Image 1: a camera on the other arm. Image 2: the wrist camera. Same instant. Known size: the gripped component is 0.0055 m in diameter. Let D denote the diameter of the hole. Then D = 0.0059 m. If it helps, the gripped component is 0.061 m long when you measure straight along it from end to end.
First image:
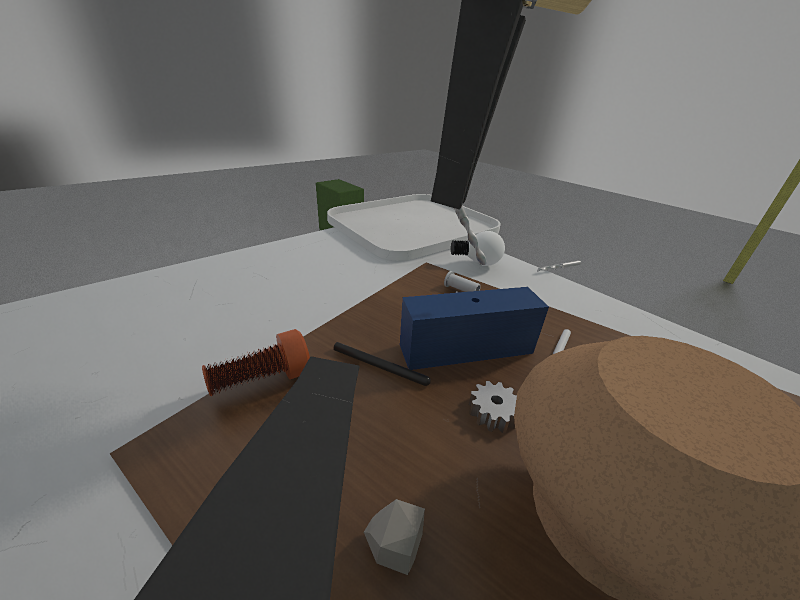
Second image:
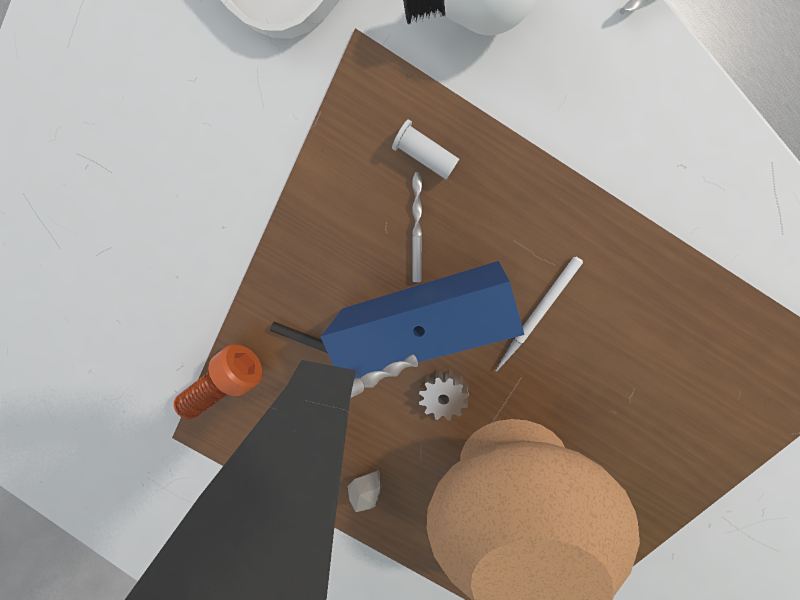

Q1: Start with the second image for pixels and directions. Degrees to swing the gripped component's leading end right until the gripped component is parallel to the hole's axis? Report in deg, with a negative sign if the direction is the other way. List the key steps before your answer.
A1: Leading end at [414, 360]
30 mm back along its center line: [366, 382]
If it were straight, that would be at [407, 400]
The difference has a component of 44.3 px left
At about 2.76 px/mm, that's 44.3 / 2.76 = 16.1 mm
Its tail end leans asin(16.1 / 30) = 32° that way, so its leading end points right
Answer: -32

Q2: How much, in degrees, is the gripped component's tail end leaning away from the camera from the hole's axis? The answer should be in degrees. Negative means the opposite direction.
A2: -2

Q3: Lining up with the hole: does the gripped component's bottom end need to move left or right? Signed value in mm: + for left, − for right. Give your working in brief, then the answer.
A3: Leading end at [414, 360], hole at [418, 331]
Gap along the axis ≈ 29.1 mm
Pushed straight in, it lands at [420, 333]
Its miss has a component of 1.4 px right
Scale that way ≈ 2.0 px/mm
Offset = 1.4 / 2.0 = 0.7 mm
Answer: 0.7

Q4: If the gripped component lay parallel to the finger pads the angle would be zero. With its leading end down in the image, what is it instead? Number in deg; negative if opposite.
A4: 0
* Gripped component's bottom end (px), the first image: [483, 263]
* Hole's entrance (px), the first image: [475, 300]
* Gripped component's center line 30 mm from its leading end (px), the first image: [465, 223]
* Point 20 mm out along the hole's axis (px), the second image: [415, 349]
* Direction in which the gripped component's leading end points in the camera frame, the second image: [0.62, -0.14, 0.77]
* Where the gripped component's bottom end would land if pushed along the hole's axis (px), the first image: [476, 300]

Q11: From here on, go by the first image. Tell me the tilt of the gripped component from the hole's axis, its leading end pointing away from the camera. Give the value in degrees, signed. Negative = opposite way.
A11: -1

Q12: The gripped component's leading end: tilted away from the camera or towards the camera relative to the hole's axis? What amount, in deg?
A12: Towards, 1 deg
